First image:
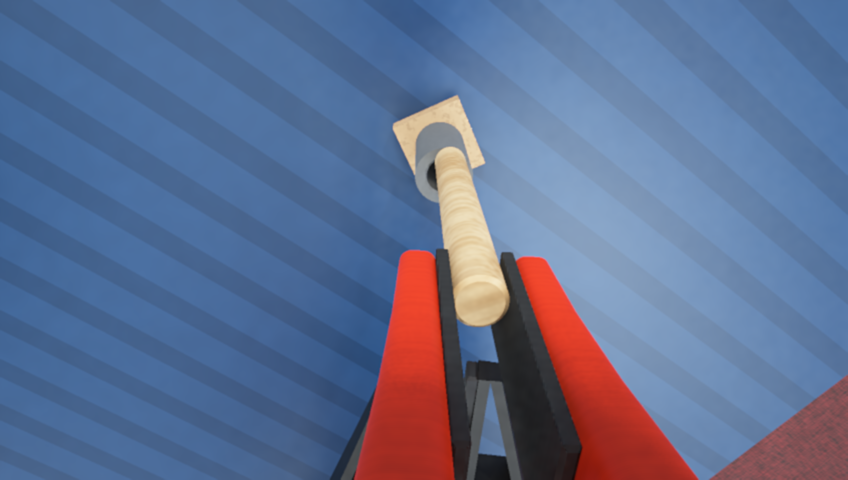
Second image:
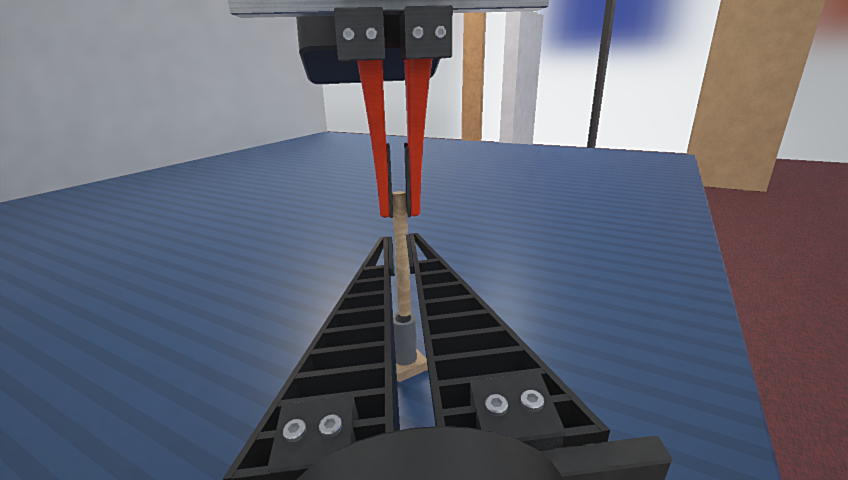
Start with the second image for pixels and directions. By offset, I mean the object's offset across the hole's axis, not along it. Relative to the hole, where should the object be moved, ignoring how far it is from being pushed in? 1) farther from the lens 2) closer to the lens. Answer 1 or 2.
2
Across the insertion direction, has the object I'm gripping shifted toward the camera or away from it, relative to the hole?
It has shifted away from the camera.
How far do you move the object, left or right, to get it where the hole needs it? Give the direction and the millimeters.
1 mm left
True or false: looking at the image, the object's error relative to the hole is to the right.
True
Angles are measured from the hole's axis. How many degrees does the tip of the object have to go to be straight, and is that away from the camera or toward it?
3.0°, away from the camera
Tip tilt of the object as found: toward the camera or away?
As found, the tip is tilted 3.0° toward the camera.
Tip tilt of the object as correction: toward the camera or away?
As correction, the tip should be tilted 3.0° away from the camera.
